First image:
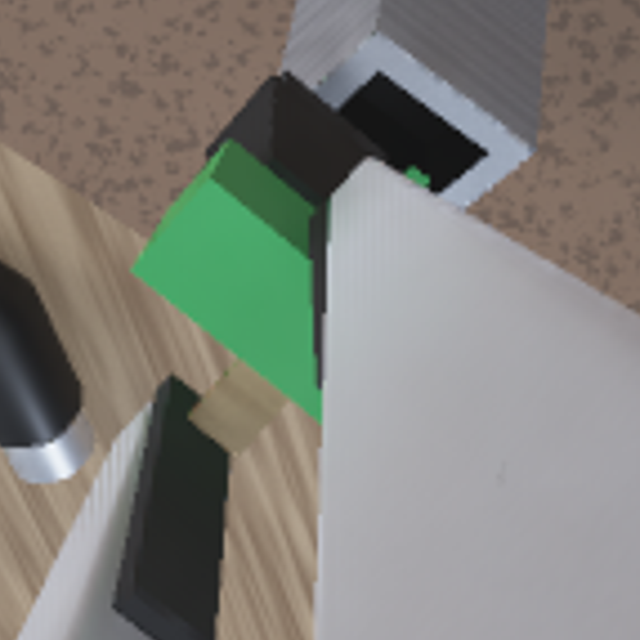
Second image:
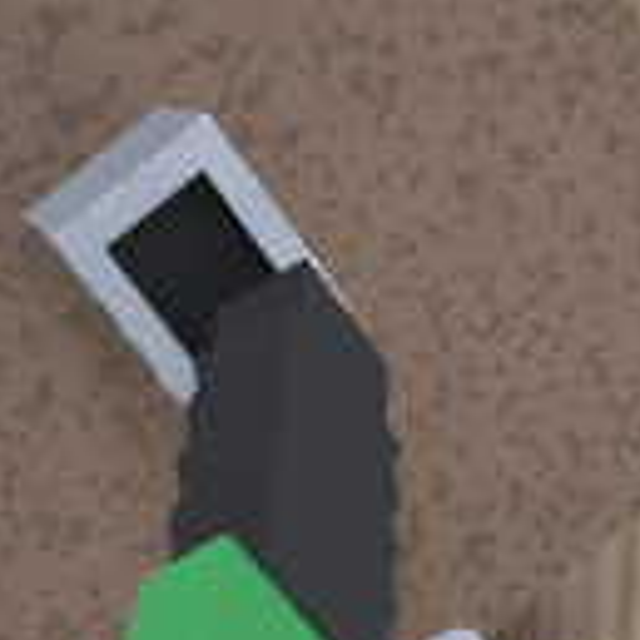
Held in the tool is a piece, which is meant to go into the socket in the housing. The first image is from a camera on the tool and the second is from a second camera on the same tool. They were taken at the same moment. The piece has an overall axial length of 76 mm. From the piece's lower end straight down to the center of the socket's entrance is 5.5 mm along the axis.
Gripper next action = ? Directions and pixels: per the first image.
Swing the piece's back end 4.1° to the left and 27.9° away from the viewer, pivoting on its leading end. Move the piece 11 mm to the right and 2 mm away from the viewer. Then guide it straight in.
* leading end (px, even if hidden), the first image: (305, 145)
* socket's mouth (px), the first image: (399, 143)
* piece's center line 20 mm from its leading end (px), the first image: (307, 183)
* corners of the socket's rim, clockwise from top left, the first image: (308, 134), (378, 70), (490, 153), (418, 212)
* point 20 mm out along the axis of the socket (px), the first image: (381, 253)
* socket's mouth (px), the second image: (205, 276)
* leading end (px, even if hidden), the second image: (305, 333)
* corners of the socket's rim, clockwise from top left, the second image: (103, 248), (202, 168), (303, 303), (207, 380)
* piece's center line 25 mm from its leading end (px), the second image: (293, 469)
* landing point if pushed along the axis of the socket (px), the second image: (294, 326)
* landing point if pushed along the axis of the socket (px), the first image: (311, 117)
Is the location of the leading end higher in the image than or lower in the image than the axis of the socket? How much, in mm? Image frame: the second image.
6 mm lower
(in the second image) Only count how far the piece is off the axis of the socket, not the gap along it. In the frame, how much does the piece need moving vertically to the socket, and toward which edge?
6 mm, toward the top edge
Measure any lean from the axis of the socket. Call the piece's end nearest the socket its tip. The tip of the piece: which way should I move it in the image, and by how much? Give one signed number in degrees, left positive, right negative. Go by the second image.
14.3°
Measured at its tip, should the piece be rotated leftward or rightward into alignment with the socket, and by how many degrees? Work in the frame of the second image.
Leftward, 14.3°
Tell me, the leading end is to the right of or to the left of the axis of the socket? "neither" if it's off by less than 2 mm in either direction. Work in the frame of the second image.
right
